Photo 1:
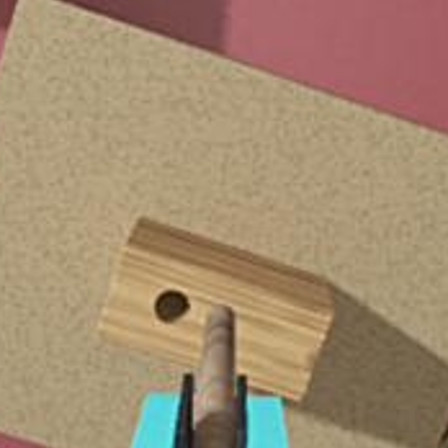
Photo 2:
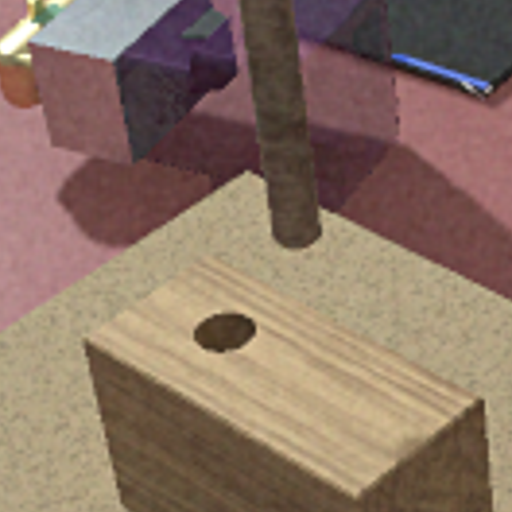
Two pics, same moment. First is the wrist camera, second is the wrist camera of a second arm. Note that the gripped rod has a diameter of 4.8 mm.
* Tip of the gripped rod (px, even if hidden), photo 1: (220, 316)
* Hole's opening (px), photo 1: (172, 307)
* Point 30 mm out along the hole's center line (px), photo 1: (156, 369)
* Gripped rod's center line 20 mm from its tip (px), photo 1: (218, 359)
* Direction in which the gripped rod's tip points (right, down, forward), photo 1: [-0.02, -0.17, 0.99]
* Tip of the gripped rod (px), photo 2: (298, 239)
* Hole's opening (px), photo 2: (224, 332)
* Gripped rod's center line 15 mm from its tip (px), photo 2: (280, 108)
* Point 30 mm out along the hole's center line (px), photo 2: (179, 78)
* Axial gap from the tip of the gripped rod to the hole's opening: 12.1 mm
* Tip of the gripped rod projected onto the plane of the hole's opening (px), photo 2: (312, 336)
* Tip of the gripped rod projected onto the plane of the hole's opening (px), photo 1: (222, 295)
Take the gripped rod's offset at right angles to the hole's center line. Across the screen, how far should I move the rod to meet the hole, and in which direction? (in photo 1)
8.3 mm to the left
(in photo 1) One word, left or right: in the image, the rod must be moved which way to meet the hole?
left
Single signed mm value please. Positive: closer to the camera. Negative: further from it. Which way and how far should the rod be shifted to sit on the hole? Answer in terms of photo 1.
-3.5
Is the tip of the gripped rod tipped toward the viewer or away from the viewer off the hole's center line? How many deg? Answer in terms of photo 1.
0°
